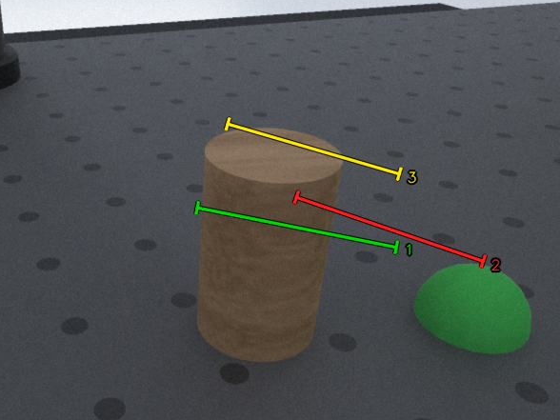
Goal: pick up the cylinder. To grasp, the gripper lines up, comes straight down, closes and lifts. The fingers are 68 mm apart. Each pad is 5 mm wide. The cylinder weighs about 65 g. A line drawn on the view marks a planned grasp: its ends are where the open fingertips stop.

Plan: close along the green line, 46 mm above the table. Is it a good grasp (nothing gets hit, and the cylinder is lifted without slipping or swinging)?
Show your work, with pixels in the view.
Open fingertips: (197, 207) and (396, 247)
Way in: clear.
The fingers overlap it by 24 mm from their tips.
Width at the pads: 44 mm
Once gripped, the pads press on it head-on.
Weight: about 65 g
Center of mass: (263, 244), 2 mm horizontally from the middle of where it's gripped
The pads can hold that.
Answer: Yes
